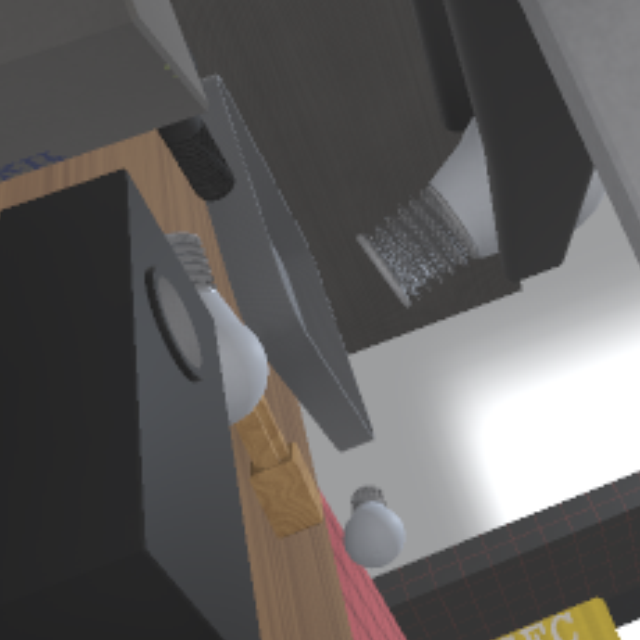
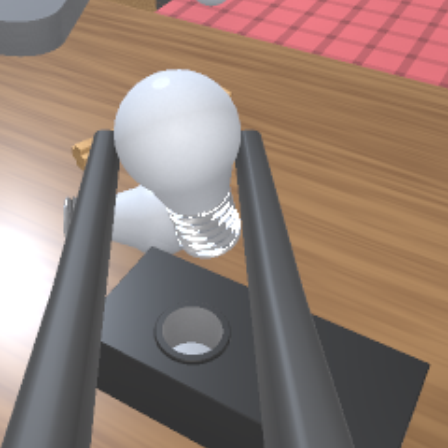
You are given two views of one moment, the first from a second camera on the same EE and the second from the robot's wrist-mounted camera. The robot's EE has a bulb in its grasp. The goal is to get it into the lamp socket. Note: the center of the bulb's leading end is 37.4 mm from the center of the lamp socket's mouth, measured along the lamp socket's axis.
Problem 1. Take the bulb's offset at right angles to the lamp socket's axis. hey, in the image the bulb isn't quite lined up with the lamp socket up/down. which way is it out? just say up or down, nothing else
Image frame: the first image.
down
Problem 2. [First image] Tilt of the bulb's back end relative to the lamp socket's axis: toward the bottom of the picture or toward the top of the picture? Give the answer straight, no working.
up
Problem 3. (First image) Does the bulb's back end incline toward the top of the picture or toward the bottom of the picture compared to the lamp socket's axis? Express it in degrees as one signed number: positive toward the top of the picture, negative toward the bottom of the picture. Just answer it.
15
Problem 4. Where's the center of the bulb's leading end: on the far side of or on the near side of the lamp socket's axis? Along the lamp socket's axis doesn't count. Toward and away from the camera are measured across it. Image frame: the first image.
near side
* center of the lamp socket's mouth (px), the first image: (180, 322)
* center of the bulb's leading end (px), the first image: (381, 272)
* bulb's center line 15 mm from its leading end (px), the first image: (446, 227)
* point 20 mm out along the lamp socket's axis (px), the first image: (284, 284)
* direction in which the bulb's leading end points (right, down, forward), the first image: [-0.81, 0.58, -0.09]
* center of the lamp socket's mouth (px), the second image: (192, 329)
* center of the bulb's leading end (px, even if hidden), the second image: (210, 235)
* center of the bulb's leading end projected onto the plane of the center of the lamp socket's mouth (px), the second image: (206, 329)
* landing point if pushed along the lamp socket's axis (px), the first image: (187, 343)
